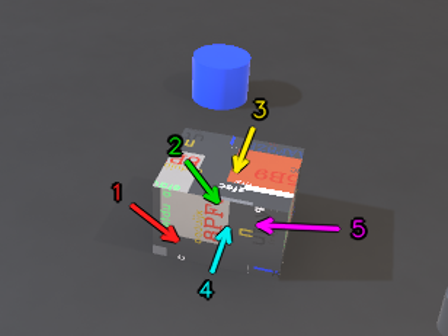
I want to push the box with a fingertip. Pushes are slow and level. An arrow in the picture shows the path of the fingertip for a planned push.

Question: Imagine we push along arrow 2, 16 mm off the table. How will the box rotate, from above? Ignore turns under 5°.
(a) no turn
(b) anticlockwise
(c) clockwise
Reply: b
